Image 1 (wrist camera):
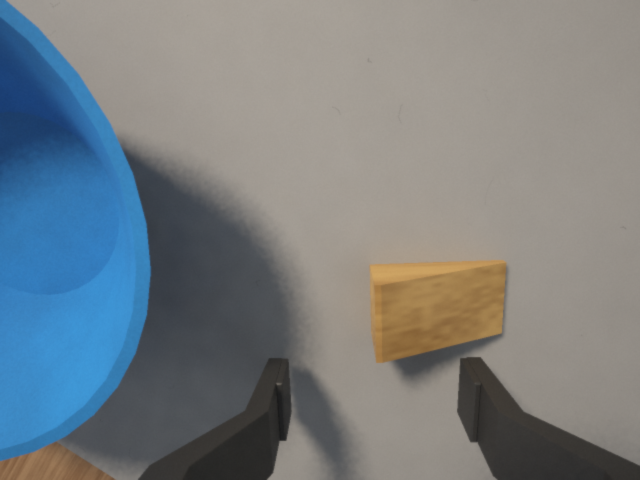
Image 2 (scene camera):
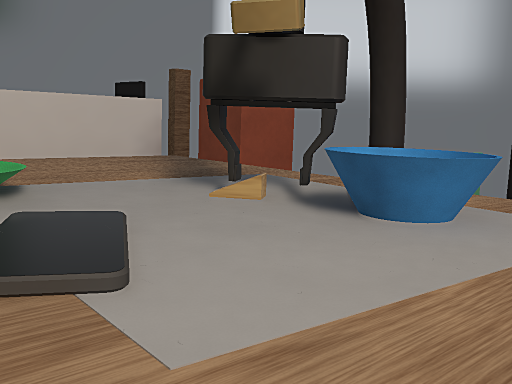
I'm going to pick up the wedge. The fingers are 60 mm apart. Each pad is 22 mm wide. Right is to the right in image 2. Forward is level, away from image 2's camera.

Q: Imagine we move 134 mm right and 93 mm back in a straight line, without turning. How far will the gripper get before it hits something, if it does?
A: About 12 mm
